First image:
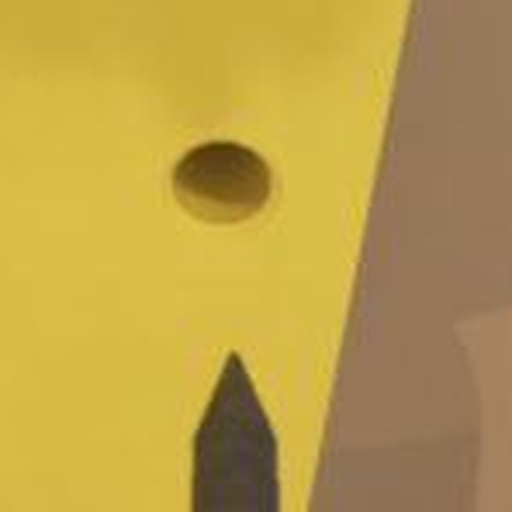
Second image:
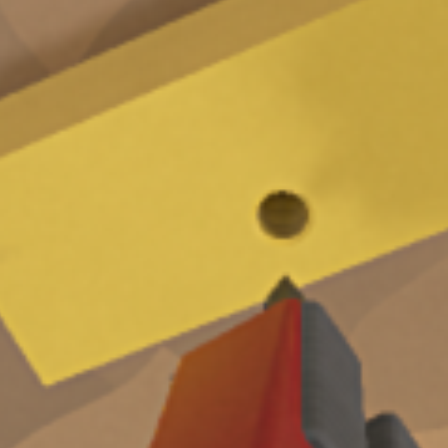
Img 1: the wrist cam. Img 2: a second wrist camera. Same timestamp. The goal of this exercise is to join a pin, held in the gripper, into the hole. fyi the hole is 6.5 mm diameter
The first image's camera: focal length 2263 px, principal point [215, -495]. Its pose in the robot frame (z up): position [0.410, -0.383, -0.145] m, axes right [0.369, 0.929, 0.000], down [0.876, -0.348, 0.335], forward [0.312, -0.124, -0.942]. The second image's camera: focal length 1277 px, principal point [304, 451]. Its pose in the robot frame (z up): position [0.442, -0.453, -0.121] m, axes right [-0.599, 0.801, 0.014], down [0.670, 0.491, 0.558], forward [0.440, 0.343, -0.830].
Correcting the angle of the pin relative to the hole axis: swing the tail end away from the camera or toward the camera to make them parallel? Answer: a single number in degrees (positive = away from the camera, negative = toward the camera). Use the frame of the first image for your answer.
0
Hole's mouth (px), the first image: [221, 190]
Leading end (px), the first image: [234, 356]
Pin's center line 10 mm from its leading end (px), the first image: [235, 485]
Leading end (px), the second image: [285, 277]
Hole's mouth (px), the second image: [282, 217]
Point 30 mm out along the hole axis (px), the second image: [282, 334]
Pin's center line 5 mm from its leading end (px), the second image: [285, 297]
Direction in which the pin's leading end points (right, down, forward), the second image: [-0.01, -0.56, 0.83]
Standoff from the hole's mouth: 15.4 mm
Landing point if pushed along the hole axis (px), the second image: [285, 222]
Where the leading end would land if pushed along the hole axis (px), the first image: [232, 190]
